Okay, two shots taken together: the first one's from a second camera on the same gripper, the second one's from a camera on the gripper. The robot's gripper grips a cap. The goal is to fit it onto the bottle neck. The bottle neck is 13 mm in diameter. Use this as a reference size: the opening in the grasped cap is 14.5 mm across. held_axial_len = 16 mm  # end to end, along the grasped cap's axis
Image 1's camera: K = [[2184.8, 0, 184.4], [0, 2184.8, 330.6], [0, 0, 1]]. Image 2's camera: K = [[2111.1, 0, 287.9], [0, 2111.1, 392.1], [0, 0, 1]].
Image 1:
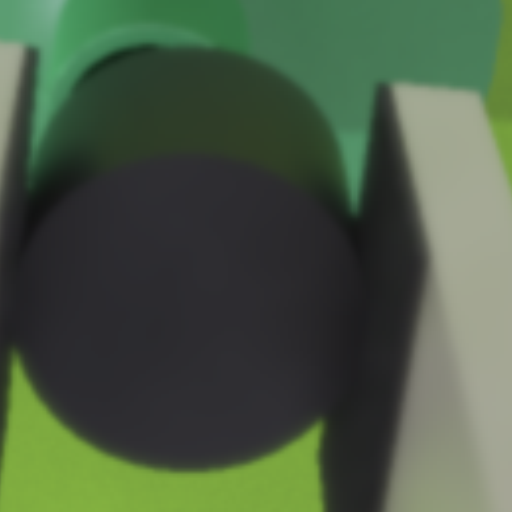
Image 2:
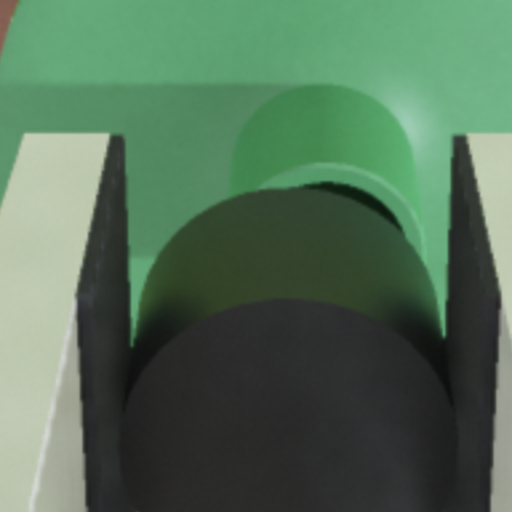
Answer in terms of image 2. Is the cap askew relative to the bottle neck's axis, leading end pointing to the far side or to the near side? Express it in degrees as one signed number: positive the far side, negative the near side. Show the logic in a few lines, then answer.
If it were straight, the cap would be seen about 25° from end-on
It's seen about 25° from end-on
Its rear end leans 25 - 25 = 0°
Final answer: 0
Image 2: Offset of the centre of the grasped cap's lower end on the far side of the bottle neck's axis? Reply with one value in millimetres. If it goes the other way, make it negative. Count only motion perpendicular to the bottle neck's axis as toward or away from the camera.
0.0
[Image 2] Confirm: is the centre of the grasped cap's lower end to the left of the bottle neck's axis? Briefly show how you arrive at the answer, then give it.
Leading end at (288, 326), bottle neck at (325, 259)
Gap along the axis ≈ 9.9 mm
Pushed straight on, it lands at (288, 260)
Its miss has a component of 37.2 px left
Scale that way ≈ 15.55 px/mm
Offset = 37.2 / 15.55 = 2.4 mm
Final answer: yes
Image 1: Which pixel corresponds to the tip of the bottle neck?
(149, 126)
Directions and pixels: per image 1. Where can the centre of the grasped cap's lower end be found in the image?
(188, 194)
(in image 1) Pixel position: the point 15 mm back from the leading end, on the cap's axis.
(189, 311)
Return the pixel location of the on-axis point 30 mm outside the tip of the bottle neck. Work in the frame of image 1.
(140, 354)
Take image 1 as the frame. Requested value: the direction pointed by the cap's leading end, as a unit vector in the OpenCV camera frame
[0.00, -0.46, 0.89]
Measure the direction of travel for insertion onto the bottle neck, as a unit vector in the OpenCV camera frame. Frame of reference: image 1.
[0.00, -0.46, 0.89]
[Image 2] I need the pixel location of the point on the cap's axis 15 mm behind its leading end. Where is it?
(288, 445)
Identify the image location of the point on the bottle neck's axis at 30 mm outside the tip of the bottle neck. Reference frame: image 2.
(334, 491)
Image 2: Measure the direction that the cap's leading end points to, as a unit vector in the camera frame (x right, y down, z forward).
[0.00, -0.46, 0.89]
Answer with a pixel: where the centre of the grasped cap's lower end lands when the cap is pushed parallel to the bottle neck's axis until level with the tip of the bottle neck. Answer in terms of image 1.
(188, 129)
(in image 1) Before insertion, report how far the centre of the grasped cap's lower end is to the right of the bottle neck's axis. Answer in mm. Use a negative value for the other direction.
2.4
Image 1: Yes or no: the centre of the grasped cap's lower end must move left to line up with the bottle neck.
yes
